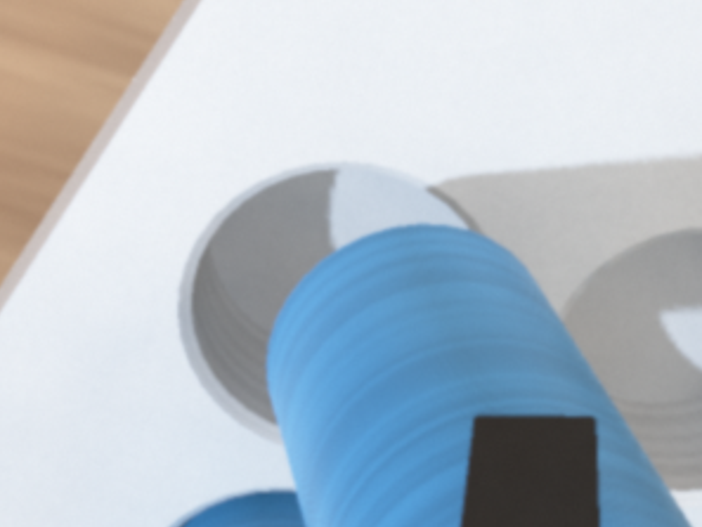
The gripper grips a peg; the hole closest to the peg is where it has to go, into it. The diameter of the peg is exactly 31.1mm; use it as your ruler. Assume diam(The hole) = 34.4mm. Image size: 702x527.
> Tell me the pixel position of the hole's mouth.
(343, 314)
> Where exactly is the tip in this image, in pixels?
(411, 355)
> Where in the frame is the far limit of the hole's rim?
(347, 445)
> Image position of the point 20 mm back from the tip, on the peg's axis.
(456, 456)
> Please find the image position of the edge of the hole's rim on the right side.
(495, 311)
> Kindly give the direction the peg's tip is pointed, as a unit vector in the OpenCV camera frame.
[-0.25, -0.40, 0.88]
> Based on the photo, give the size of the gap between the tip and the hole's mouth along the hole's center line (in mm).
11 mm
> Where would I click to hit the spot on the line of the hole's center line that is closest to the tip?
(342, 359)
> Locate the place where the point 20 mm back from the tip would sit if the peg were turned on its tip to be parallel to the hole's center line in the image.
(417, 455)
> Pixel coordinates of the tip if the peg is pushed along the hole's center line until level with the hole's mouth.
(408, 311)
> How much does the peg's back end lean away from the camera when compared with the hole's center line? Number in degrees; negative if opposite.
1
